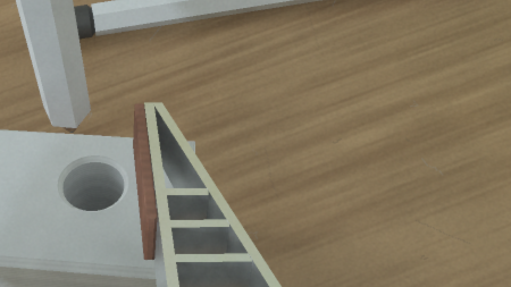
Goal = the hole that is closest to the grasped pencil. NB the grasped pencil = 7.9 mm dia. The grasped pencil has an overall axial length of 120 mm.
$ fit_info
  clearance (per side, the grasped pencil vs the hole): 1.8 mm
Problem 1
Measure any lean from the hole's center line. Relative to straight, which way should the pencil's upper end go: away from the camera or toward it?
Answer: Its upper end should go away from the camera.

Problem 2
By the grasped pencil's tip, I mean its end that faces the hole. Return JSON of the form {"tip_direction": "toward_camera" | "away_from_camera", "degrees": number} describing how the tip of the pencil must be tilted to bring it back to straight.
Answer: {"tip_direction": "toward_camera", "degrees": 17}

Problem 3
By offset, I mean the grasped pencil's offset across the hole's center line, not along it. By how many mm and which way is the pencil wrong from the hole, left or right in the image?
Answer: 2 mm left

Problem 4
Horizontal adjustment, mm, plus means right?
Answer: 2 mm

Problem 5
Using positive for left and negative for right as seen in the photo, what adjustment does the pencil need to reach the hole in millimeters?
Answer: -2 mm
